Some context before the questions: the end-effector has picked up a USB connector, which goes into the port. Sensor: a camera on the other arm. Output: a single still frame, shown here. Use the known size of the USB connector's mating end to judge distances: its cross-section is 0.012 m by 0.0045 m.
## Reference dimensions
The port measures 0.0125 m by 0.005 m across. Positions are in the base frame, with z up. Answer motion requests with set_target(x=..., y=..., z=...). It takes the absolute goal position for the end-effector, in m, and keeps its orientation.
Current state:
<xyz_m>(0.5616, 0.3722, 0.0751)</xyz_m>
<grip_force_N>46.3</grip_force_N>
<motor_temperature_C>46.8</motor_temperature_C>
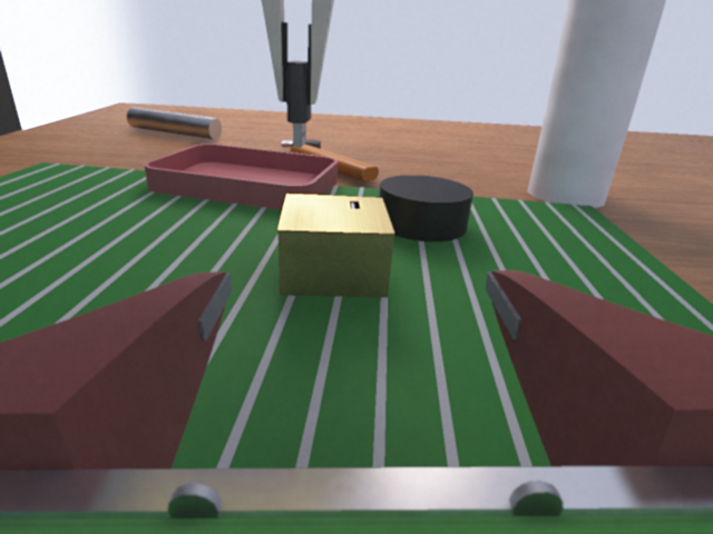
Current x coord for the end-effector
0.5616 m
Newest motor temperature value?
46.8 C
